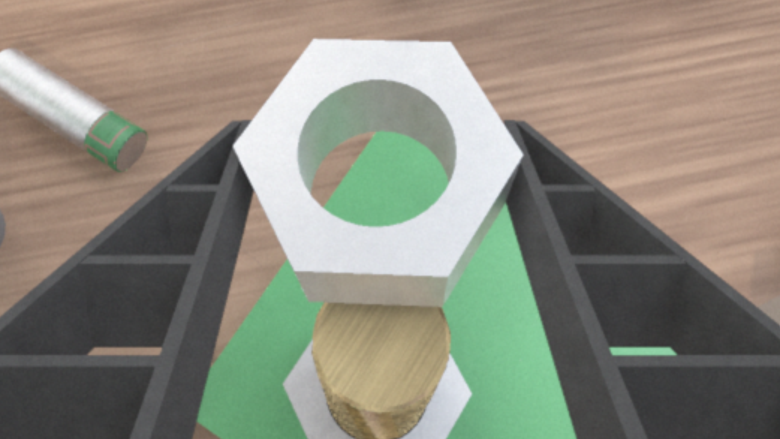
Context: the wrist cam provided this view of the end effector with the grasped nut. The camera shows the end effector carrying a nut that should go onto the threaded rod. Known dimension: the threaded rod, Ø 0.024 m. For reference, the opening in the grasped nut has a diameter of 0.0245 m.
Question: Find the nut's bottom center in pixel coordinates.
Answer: (380, 195)

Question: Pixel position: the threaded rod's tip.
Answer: (381, 339)

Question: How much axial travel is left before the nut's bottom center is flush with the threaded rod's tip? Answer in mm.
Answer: Hard to tell when looking along the axis: roughly 0 to 11 mm. A look from the side would help.

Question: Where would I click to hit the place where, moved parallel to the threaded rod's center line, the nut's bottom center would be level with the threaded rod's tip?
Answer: (380, 200)

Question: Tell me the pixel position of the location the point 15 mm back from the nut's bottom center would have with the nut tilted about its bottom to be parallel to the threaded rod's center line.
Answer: (381, 163)

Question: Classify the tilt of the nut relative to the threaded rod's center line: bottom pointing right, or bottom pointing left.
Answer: Right

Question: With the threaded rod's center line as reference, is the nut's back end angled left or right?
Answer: Left

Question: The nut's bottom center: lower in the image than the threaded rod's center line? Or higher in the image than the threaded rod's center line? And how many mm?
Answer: 24 mm higher

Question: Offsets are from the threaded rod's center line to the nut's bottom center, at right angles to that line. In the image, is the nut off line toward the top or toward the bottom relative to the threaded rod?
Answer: Toward the top
